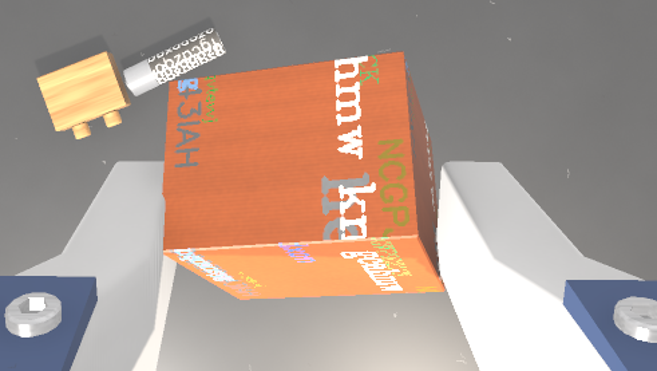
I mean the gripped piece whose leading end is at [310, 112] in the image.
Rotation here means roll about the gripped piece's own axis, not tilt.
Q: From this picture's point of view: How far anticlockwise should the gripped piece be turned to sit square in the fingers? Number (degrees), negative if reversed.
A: -17
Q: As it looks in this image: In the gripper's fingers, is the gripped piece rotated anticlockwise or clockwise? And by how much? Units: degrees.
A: 17° anticlockwise
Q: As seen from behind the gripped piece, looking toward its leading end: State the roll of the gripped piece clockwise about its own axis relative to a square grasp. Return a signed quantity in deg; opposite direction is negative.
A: -17
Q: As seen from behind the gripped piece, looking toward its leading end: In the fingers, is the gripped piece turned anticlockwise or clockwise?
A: anticlockwise
